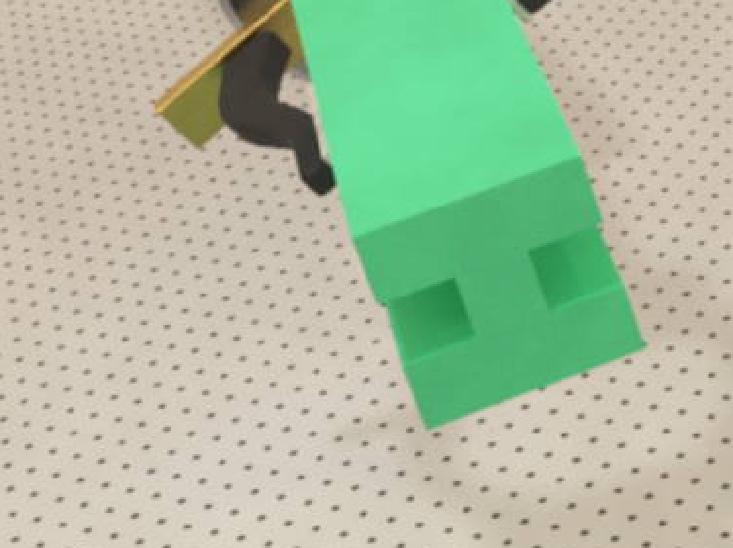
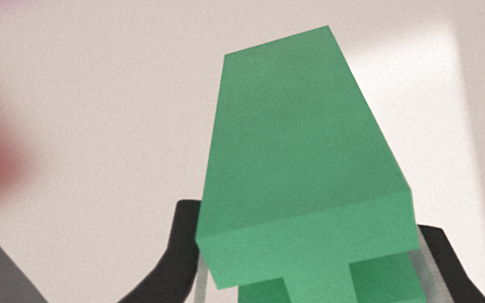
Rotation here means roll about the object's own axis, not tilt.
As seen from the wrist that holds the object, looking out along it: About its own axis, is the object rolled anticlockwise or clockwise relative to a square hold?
Anticlockwise
